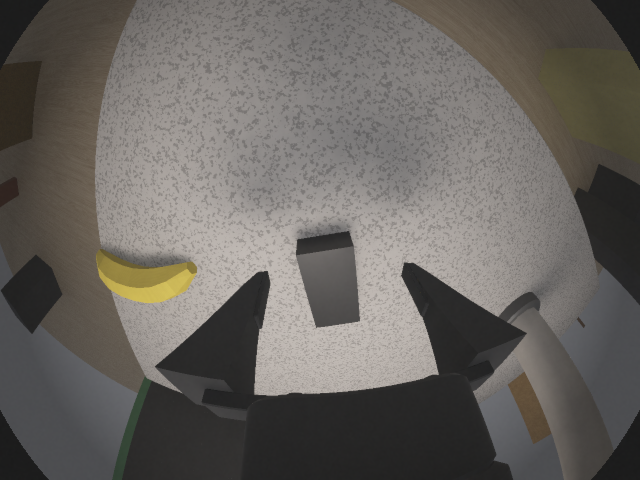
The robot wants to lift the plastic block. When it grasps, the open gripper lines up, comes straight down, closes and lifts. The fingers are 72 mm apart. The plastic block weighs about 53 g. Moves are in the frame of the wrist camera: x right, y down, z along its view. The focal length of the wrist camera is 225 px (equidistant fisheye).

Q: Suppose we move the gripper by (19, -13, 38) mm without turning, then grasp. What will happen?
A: A finger hits the plastic block on the way in.

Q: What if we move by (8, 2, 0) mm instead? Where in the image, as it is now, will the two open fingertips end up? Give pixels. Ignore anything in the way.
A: (283, 280) and (414, 271)

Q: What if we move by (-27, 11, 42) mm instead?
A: (246, 281) and (345, 277)
